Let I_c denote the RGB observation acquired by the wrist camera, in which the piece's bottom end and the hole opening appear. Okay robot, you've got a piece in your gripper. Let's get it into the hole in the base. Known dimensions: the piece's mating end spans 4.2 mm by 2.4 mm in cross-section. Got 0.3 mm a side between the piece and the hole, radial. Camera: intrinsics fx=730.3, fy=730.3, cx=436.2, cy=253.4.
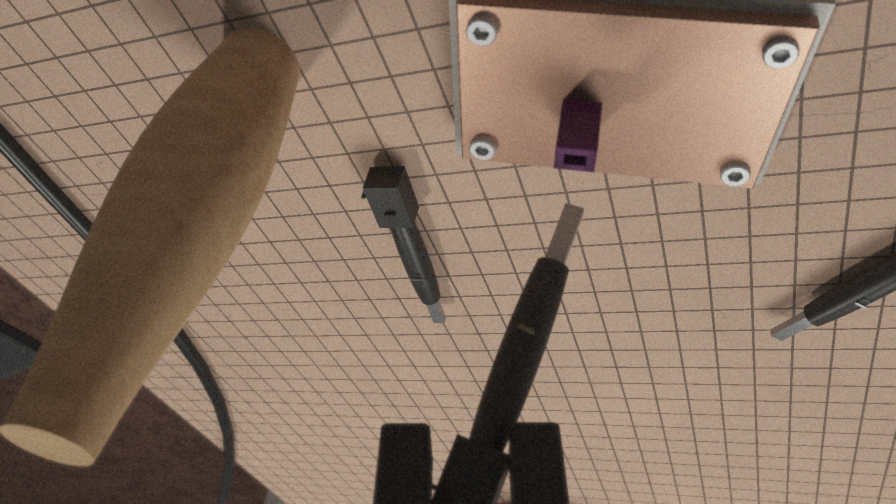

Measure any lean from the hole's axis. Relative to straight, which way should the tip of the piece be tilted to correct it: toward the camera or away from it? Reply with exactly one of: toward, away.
away
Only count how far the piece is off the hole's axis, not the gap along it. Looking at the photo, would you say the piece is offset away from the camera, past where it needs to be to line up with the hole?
Yes
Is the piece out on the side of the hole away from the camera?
Yes
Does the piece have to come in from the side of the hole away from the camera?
Yes
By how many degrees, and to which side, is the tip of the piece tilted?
12° to the right
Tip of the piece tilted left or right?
Right
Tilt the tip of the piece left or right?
Left
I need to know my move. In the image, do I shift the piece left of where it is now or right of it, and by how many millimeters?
Left of it, 1.1 mm
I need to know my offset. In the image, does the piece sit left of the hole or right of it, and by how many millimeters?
Right of it, 1.1 mm
